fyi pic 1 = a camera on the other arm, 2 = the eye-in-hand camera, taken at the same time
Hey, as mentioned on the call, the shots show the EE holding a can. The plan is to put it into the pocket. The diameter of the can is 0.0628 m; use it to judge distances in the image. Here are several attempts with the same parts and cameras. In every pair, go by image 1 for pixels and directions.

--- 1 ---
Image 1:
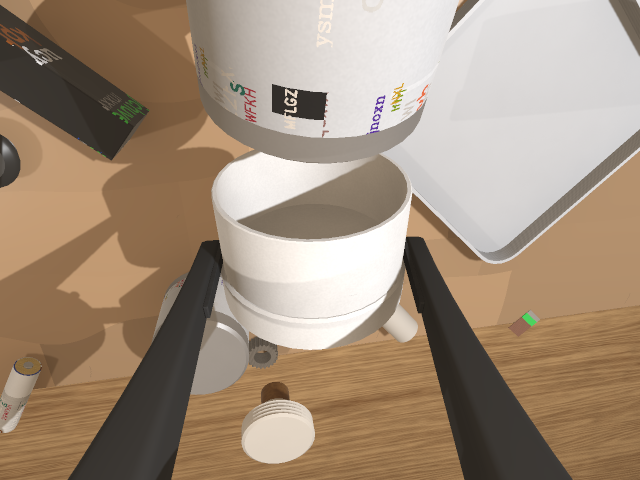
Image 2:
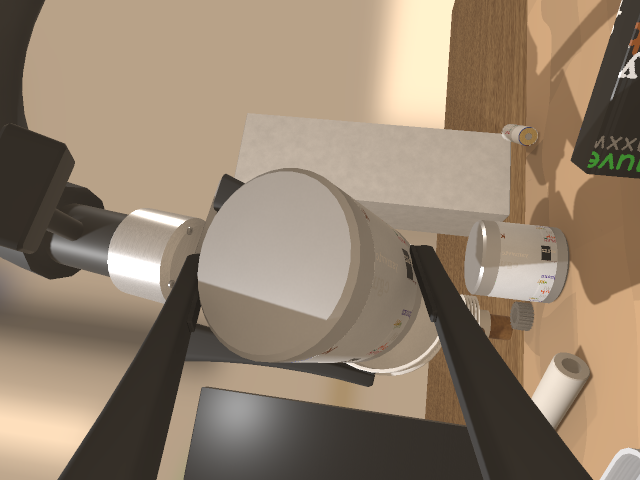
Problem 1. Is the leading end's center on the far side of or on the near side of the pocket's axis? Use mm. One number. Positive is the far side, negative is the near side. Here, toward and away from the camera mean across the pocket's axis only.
-7.0
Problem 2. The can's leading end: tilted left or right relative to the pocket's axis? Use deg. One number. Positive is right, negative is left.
-5

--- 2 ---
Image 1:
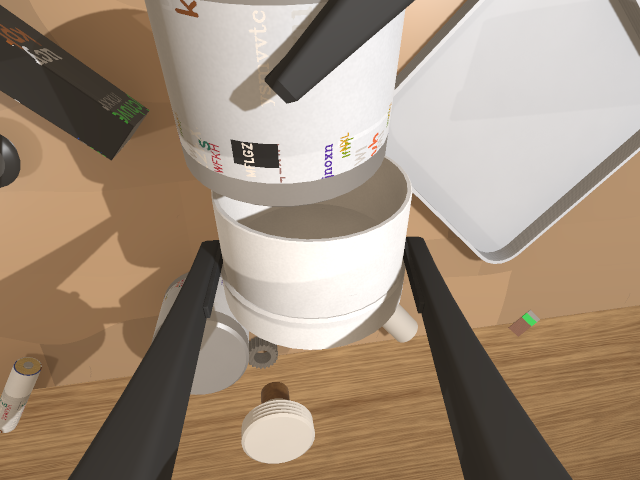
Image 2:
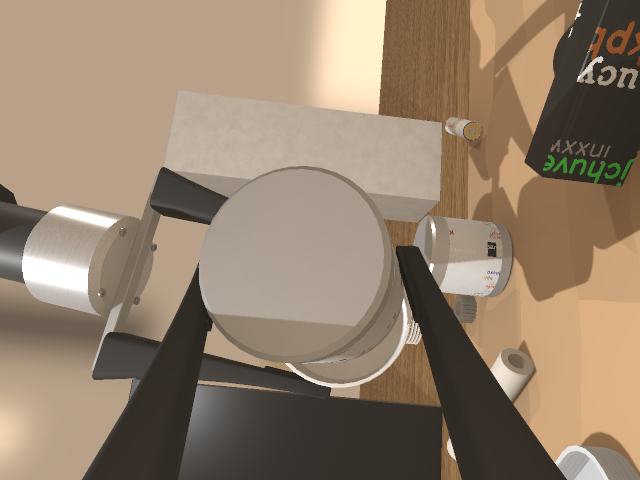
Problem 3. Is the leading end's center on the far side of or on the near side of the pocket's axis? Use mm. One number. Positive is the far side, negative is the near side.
-3.0
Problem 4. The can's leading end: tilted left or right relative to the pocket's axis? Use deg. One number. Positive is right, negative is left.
0
